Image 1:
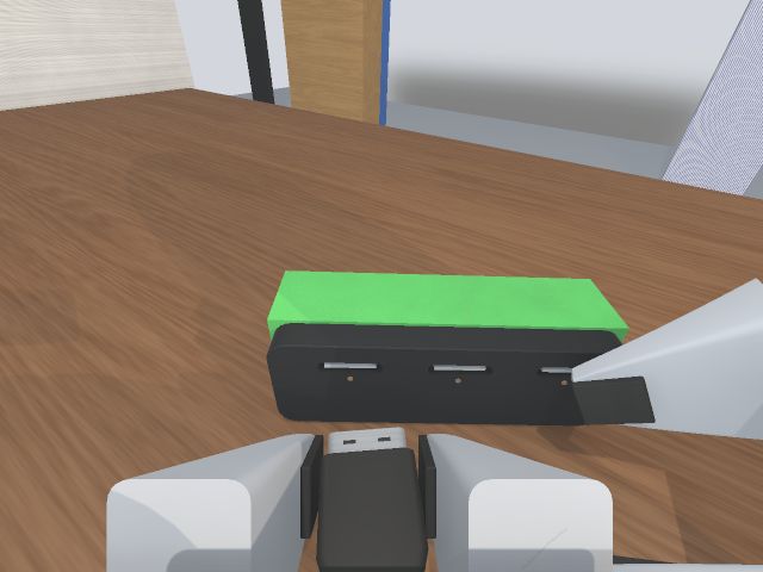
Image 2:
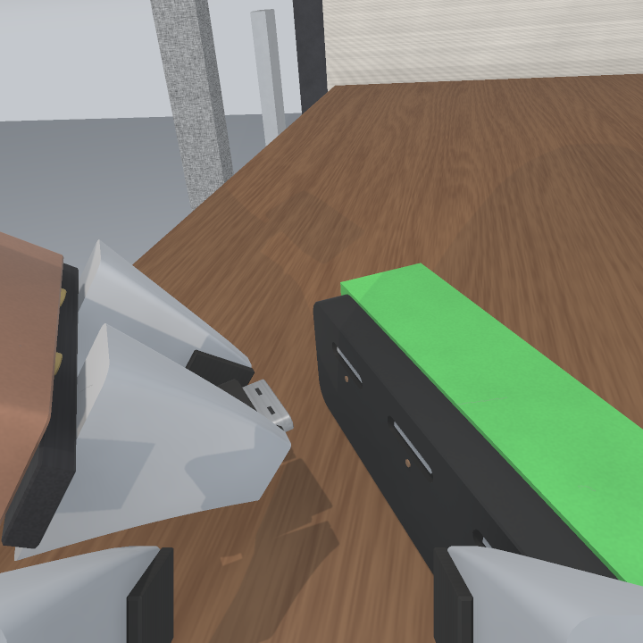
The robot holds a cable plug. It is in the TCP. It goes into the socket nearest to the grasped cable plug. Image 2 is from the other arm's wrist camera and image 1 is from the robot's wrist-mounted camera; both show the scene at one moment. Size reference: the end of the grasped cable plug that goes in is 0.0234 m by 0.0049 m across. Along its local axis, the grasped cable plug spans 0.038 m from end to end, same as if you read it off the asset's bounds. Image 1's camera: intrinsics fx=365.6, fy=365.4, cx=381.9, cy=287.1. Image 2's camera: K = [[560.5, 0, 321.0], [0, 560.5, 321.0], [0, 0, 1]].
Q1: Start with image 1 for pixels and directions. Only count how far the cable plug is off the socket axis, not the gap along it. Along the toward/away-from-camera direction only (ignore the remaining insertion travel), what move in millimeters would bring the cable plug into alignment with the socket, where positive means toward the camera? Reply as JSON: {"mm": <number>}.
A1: {"mm": 0.9}
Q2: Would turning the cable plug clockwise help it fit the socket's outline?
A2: Yes.
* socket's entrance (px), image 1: x=350, y=368
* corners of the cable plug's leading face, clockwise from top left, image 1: x=328, y=431, x=404, y=426, x=403, y=434, x=329, y=439
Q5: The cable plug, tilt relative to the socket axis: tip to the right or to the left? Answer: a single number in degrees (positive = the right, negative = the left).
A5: -5
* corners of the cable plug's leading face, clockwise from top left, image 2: x=262, y=376, x=291, y=417, x=295, y=431, x=265, y=389
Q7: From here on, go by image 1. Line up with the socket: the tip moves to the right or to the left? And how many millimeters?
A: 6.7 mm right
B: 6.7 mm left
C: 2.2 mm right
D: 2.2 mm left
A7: B
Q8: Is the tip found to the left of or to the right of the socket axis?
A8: right
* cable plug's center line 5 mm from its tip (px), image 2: x=262, y=409
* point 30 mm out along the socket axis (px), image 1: x=343, y=447
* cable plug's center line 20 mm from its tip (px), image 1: x=370, y=504
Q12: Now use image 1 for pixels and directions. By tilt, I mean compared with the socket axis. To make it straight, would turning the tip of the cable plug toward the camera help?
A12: No
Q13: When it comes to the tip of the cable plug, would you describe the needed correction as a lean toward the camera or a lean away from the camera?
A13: Away
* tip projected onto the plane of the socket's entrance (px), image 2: x=355, y=379
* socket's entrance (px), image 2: x=346, y=364
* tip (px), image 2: x=277, y=402
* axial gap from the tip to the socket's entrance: 24.5 mm
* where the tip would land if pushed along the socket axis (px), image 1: x=368, y=370
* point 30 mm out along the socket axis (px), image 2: x=253, y=391
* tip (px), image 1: x=366, y=433
